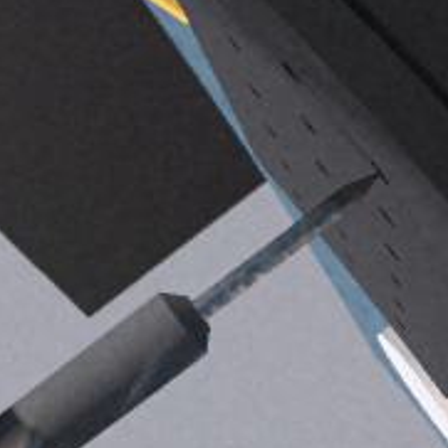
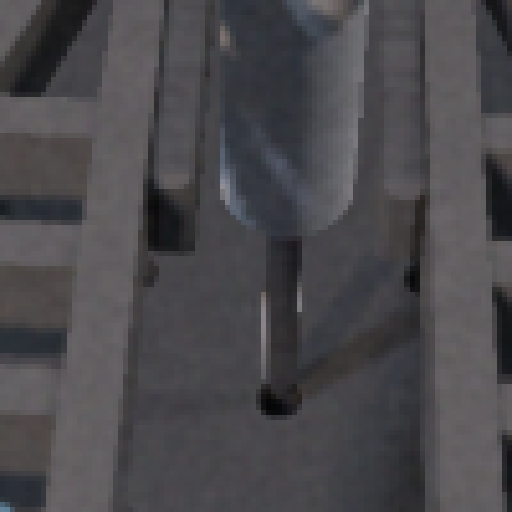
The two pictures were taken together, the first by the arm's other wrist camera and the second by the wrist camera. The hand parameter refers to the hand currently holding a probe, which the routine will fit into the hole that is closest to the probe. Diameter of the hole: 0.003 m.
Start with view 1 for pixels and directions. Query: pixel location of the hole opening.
(379, 172)
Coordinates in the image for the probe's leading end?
(378, 173)
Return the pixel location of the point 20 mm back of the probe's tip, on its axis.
(221, 294)
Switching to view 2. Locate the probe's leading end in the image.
(279, 398)
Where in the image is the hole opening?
(279, 399)
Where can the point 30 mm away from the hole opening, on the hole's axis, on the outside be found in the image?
(289, 129)
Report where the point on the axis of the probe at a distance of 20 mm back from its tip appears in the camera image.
(285, 229)
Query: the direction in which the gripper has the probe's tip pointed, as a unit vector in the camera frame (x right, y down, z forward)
[-0.01, 0.71, 0.71]
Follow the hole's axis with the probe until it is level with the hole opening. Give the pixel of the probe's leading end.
(279, 399)
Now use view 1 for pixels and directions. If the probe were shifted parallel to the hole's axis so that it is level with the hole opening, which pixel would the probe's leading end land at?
(380, 172)
